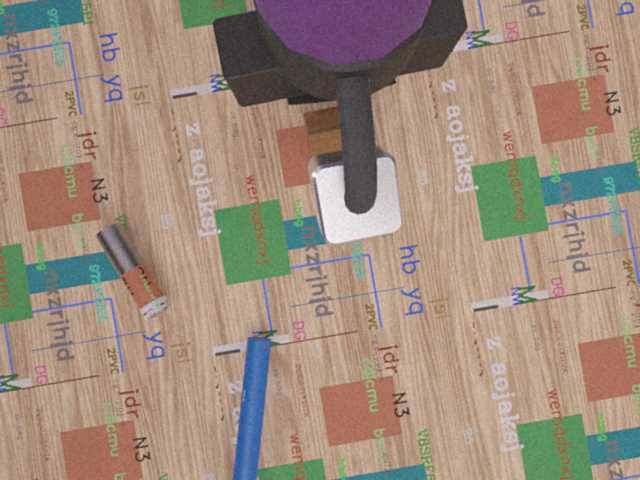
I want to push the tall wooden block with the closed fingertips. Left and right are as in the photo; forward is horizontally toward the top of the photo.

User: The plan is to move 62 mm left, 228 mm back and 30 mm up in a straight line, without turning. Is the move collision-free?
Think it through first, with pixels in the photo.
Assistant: Path of the gripper's tip: (334, 91) to (233, 452)
Height above the table: 11 mm to 40 mm
After 12 mm, a finger hits the tall wooden block at (304, 120).
Answer: No.
